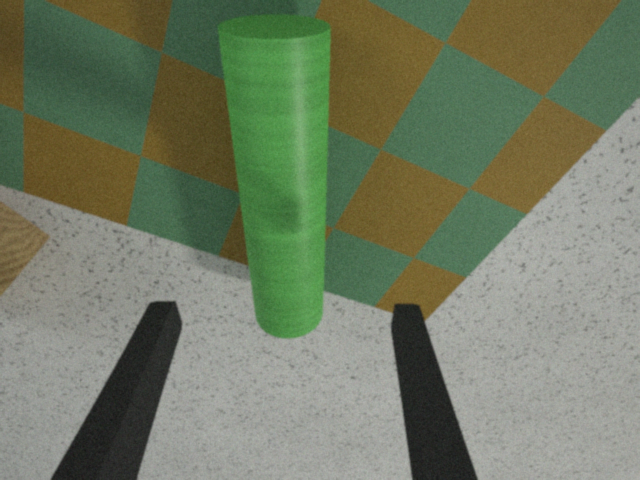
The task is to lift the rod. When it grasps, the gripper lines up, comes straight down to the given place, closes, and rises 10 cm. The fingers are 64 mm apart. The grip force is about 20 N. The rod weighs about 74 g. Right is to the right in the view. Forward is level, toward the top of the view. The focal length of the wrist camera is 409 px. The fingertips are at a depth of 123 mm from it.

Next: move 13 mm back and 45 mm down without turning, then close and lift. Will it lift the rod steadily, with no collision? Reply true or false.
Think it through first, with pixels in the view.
Open fingertips: (216, 249) and (373, 250)
Their height above the table: 10 mm
Way in: clear.
The fingers overlap it by 20 mm from their tips.
Width at the pads: 30 mm
Once gripped, the pads press on it head-on.
Weight: about 74 g
Center of mass: (283, 203), 26 mm horizontally from the middle of where it's gripped
The pads can hold that.
Answer: true

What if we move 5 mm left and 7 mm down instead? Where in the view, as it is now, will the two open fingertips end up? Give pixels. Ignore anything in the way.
(170, 295) and (375, 297)

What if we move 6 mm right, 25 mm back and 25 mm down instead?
(227, 305) and (393, 307)
